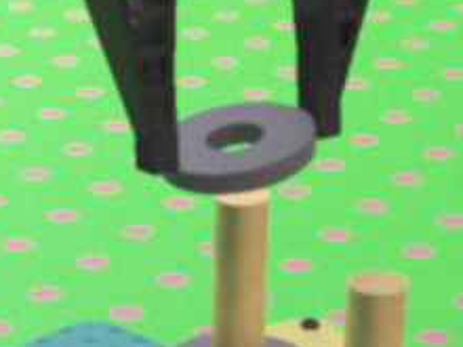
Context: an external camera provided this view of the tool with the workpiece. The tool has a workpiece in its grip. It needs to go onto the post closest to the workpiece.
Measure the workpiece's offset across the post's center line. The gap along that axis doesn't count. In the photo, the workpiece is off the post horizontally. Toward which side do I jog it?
The right side

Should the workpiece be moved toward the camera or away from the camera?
away from the camera

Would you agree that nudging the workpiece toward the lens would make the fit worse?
Yes

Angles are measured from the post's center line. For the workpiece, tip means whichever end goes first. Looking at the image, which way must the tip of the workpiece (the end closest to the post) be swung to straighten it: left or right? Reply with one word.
left

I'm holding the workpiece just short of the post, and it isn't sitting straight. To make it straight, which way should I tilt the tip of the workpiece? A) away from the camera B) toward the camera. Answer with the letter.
B

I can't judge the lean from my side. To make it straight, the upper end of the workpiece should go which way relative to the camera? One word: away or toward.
away

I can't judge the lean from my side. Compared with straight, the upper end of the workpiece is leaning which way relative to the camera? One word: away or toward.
toward
